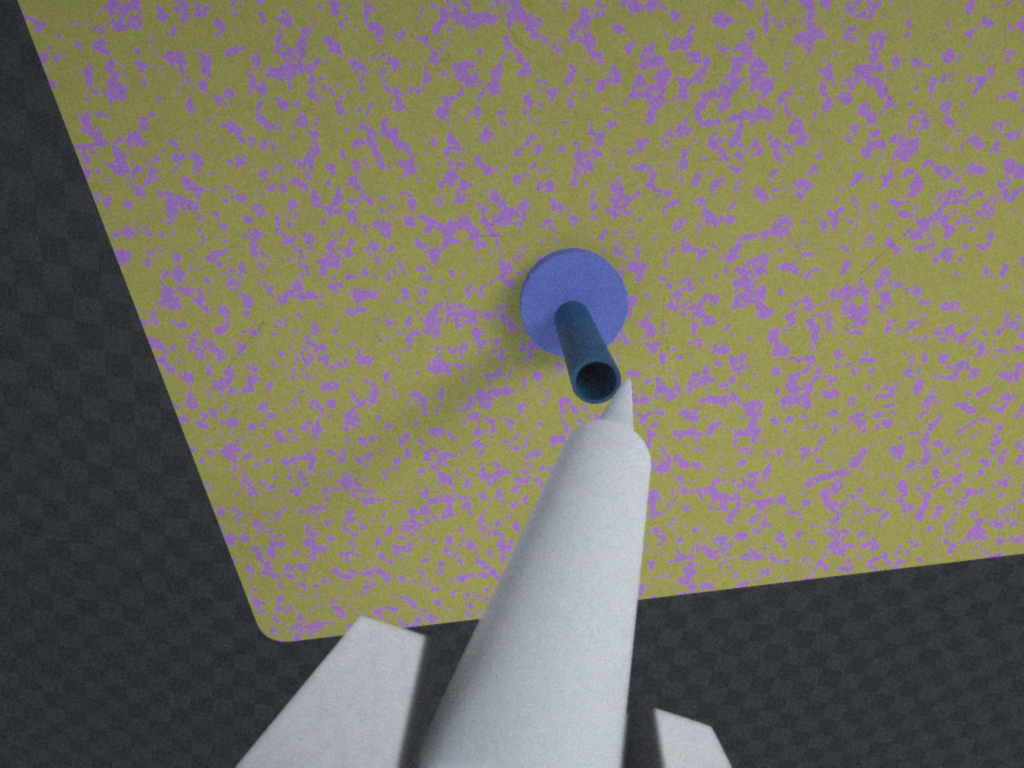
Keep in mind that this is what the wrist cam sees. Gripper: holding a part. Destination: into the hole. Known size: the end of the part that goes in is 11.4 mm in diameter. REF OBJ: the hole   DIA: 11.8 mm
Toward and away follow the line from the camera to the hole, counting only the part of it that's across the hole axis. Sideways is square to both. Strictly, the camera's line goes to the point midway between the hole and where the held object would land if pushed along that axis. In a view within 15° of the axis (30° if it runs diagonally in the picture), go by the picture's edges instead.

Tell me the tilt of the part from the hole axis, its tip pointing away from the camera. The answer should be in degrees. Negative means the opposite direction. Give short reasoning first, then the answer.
Tip at (627,382)
50 mm back along its center line: (607,451)
If it were straight, that would be at (673,470)
The difference has a component of 37.6 px nearer to the camera
At about 4.3 px/mm, that's 37.6 / 4.3 = 8.7 mm
Its tail end leans asin(8.7 / 50) = 10° that way, so its tip points further from the camera
=> 10

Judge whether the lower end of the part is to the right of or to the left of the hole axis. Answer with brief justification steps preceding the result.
Tip at (627,382), hole at (596,381)
Gap along the axis ≈ 1.3 mm
Pushed straight in, it lands at (626,381)
Its miss has a component of 27.6 px to the right
Scale that way ≈ 3.53 px/mm
Offset = 27.6 / 3.53 = 7.8 mm
=> Right

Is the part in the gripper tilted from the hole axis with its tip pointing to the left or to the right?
Right

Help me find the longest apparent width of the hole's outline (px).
42 px

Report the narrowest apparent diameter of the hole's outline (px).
38 px

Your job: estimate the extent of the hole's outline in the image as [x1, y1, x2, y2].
[575, 361, 616, 399]

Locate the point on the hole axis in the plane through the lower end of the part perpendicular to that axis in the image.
(596,382)
